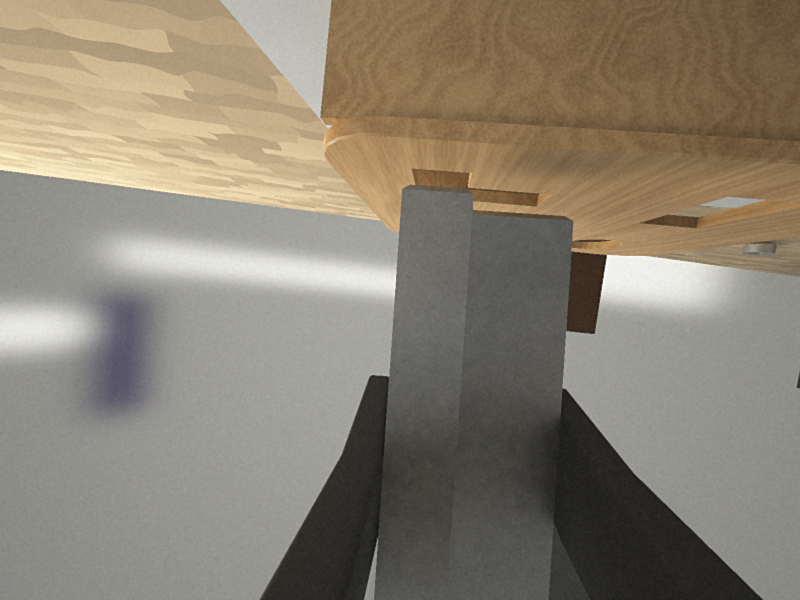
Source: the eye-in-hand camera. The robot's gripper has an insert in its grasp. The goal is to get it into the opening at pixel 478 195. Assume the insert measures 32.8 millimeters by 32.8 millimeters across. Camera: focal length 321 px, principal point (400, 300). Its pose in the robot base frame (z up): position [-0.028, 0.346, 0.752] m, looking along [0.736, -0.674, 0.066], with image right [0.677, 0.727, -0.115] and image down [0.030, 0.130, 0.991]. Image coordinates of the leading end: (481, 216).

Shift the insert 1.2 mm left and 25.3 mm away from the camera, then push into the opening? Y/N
No. Swing the insert's rear end 3.5 degrees left and 3.4 degrees away from the camera, pivoting on its leading end. Turn it 6.0 degrees counterclockwise, as seen from its rear end. Then make that move, and slide it straight in.
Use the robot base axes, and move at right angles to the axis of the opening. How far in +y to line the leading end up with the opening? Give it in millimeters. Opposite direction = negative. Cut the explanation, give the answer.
-14.0
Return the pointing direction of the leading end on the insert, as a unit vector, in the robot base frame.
[0.02, -0.08, -1.00]
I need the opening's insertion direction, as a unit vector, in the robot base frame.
[0.00, 0.00, -1.00]
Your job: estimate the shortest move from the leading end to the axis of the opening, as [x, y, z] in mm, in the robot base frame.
[21.2, -14.0, 0.0]
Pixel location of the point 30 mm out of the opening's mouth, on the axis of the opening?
(465, 300)
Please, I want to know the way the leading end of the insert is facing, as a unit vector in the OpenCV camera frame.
[0.07, -1.00, 0.00]
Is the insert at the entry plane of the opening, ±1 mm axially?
no
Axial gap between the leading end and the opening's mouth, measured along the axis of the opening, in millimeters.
11.1 mm
